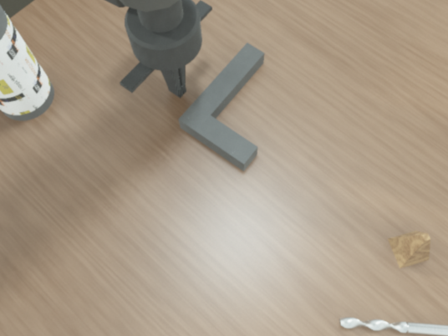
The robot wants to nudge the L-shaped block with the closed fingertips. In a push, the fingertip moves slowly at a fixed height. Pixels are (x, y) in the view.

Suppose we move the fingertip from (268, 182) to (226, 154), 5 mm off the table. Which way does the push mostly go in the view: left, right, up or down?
left

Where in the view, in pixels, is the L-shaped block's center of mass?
(224, 107)

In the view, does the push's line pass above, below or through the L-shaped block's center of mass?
Below it

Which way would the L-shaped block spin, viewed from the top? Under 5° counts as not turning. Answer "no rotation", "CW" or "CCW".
CW
